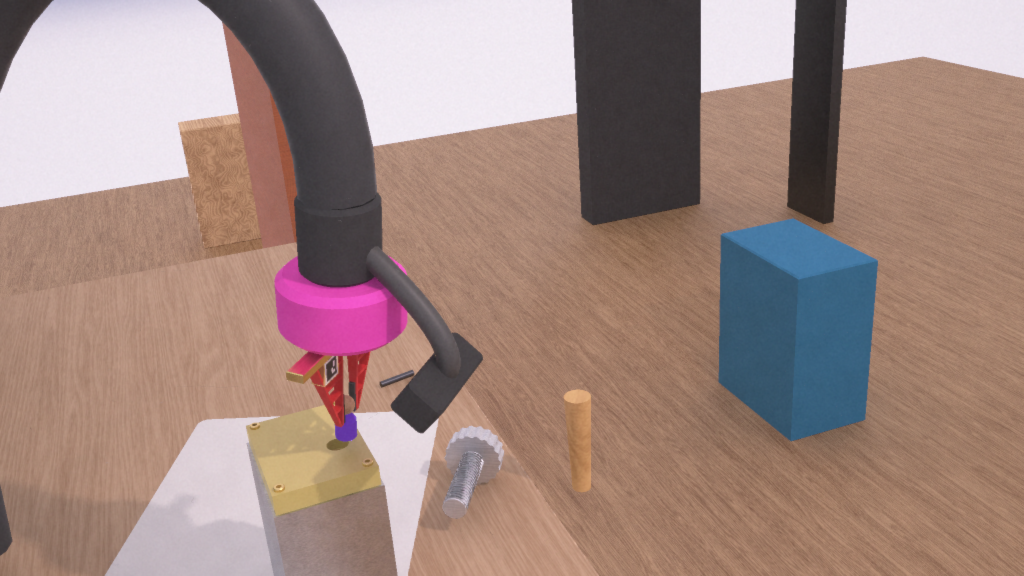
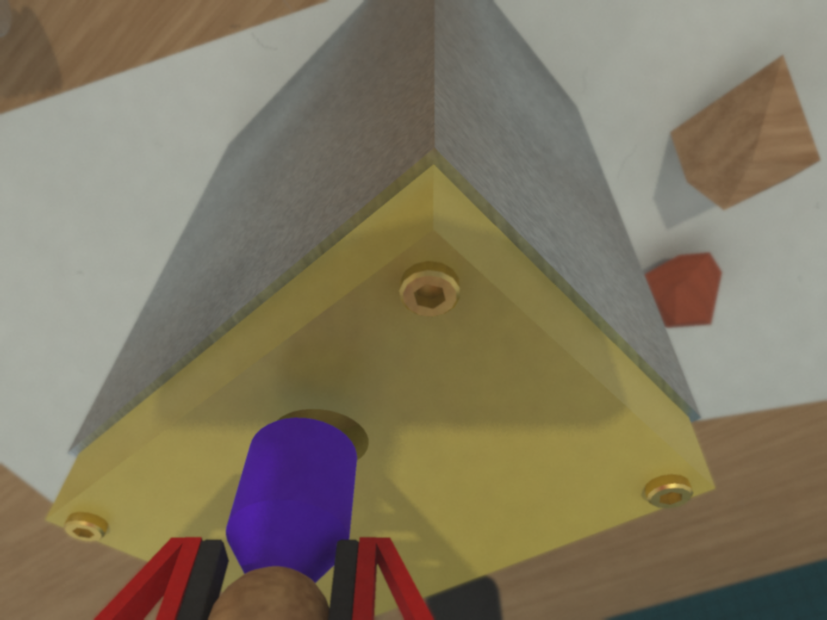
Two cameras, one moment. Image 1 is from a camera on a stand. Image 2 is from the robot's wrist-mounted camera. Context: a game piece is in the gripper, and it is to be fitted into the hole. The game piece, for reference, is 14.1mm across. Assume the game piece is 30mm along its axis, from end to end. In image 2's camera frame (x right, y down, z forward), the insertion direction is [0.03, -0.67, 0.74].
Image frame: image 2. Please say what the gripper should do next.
Tilt the game piece's rear end 7° away from the camera, pivoting on its leading end. Shift the game piece 1.8 mm right and 7.3 mm away from the camera. Then guide it straight in.
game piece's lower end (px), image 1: [346, 435]
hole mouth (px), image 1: [337, 444]
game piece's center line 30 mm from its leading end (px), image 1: [344, 396]
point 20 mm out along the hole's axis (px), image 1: [333, 417]
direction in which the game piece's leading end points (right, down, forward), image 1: [-0.04, 0.89, 0.46]
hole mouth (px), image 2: [319, 439]
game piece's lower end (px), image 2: [303, 453]
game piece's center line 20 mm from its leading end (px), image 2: [276, 597]
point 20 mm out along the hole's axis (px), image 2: [297, 571]
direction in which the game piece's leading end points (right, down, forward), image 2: [0.00, -0.57, 0.82]
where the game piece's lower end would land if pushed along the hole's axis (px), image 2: [312, 408]
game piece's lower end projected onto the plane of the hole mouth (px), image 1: [347, 445]
